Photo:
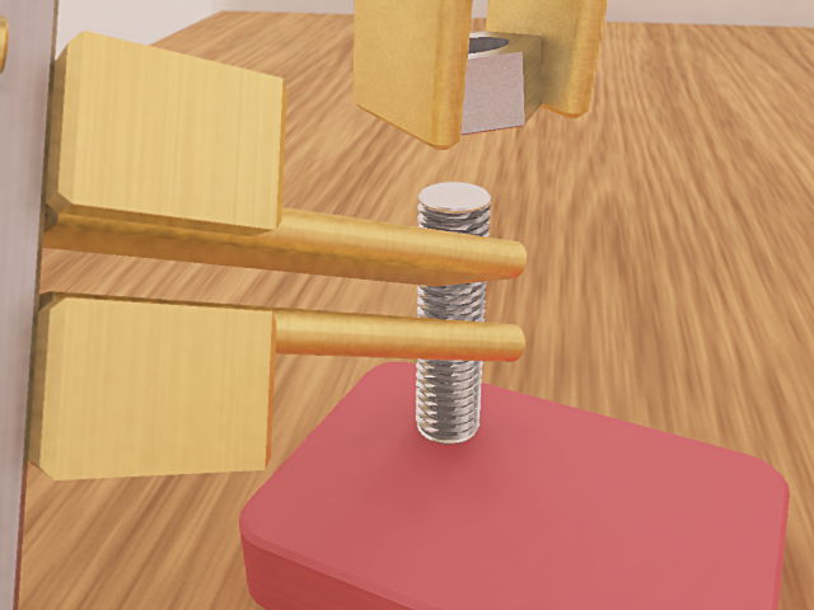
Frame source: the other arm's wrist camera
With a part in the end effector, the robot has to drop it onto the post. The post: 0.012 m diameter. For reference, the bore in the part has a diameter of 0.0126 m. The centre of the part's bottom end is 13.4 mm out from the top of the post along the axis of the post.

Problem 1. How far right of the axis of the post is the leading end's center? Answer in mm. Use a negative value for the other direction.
+2
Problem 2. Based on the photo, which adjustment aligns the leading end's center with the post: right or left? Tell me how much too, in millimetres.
left, 2 mm
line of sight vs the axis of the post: 68°
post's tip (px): (454,194)
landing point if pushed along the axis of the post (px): (466,199)
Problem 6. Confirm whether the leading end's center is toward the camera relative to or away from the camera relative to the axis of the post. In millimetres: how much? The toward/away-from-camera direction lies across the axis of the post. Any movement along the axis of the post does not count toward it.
toward, 2 mm
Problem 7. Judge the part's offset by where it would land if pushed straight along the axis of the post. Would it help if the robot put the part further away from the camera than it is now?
Yes
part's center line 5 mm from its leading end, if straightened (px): (471,82)
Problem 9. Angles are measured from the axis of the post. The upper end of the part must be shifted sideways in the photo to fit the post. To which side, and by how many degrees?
Right, 6°
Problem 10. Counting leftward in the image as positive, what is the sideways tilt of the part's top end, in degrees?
6°
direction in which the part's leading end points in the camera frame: [0.11, 0.88, 0.46]
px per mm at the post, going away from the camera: 2.4
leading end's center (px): (470,116)
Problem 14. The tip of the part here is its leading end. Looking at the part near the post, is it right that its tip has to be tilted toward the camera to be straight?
No
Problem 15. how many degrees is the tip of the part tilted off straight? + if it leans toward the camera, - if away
+2°
